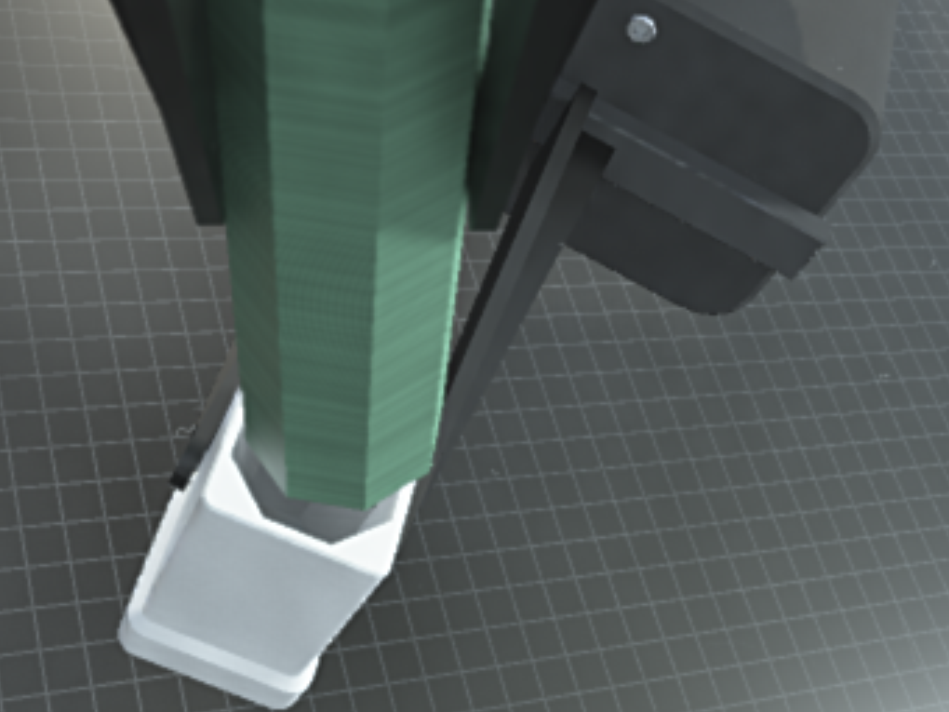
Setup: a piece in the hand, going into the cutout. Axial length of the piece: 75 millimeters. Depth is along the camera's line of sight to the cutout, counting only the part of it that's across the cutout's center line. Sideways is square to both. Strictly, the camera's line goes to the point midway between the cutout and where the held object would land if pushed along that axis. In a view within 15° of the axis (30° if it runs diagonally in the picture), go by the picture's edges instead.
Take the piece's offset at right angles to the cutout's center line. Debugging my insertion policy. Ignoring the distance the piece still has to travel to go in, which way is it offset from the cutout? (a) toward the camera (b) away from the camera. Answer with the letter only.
a
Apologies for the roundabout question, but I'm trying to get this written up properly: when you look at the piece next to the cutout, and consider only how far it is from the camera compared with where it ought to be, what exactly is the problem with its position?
It's too close to the camera
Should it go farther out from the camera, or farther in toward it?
Farther out from the camera, 3.4 mm.
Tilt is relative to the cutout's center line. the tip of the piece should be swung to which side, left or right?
left
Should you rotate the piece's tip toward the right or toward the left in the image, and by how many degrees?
Toward the left, 16°
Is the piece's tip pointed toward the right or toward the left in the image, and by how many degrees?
Toward the right, 16°
